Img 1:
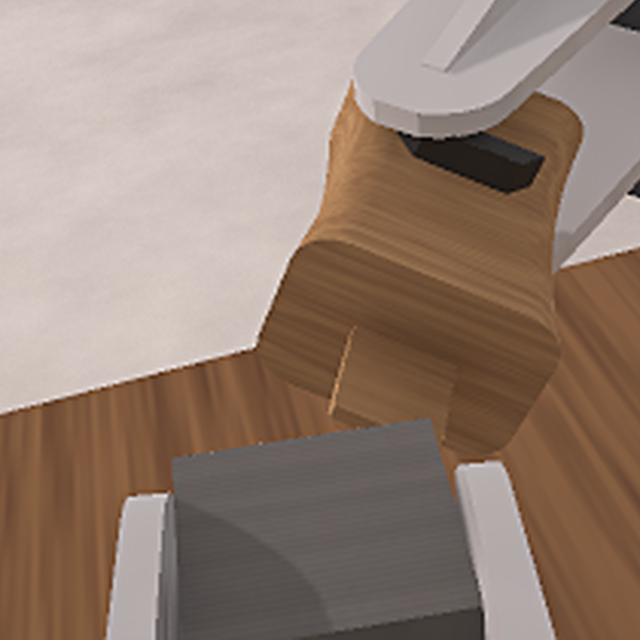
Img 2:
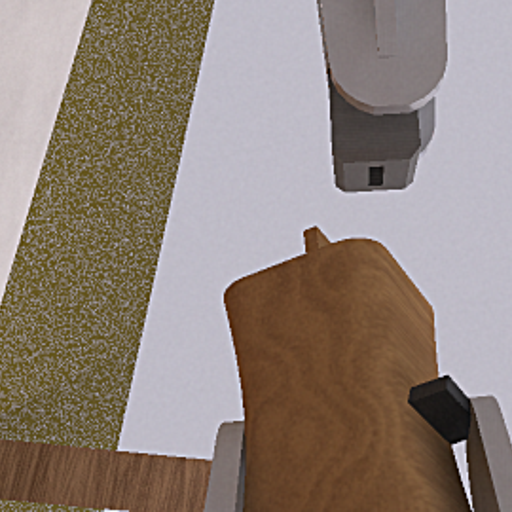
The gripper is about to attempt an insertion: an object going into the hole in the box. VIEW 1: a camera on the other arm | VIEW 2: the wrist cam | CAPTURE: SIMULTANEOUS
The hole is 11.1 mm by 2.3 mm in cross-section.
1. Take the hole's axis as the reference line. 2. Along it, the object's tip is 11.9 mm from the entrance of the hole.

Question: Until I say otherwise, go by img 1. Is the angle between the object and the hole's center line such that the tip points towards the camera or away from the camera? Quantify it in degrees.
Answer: 3° away

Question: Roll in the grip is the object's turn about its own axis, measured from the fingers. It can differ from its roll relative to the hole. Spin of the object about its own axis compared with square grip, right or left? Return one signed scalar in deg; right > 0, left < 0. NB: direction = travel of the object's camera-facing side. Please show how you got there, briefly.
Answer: Across its tip, its midline runs from x=332, y=411 to x=435, y=454
Square in the fingers, that would run from x=330, y=424 to x=438, y=441
So it's rolled about 21° right
Final answer: 21

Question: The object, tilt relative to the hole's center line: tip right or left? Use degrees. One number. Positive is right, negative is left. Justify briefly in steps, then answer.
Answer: Tip at x=383, y=432
30 mm back along its center line: x=436, y=209
If it were straight, that would be at x=333, y=231
The difference has a component of 103.1 px right
At about 8.89 px/mm, that's 103.1 / 8.89 = 11.6 mm
Its rear end leans asin(11.6 / 30) = 23° that way, so its tip points left
Final answer: -23

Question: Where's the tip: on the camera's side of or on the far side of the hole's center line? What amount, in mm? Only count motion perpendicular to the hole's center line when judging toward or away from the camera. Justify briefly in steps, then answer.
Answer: Img 1: tip at x=383, y=432, hole at x=307, y=484
Img 2: tip at x=325, y=245, hole at x=375, y=176
Let g be the gap along the axis, d the offset away from img 1's camera, and s the offset to the right in img 1
s ≈ 7.4 mm
In img 1 it looks 2.9 mm out along the axis: 0.74 g - 0.68 d + 0.03 s = 2.9
In img 2 it looks -7.8 mm across the axis (right is positive): -0.99 d + 0.14 s = -7.8
Solving: g = 11.8 mm, d = 8.9 mm
Final answer: 8.9 mm to the far side

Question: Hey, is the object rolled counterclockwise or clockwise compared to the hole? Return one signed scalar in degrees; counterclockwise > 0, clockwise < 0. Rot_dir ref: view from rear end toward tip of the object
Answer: 21

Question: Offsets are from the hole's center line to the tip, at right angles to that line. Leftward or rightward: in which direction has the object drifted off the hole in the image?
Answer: Rightward

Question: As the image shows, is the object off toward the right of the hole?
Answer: Yes
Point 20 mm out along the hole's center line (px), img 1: x=278, y=316
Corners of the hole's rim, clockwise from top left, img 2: x=368, y=167, x=384, y=166, x=382, y=185, x=368, y=186
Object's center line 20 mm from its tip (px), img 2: x=344, y=381
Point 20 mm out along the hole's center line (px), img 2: x=384, y=308
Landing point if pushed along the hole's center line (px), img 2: x=322, y=164
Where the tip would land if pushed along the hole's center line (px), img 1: x=410, y=539
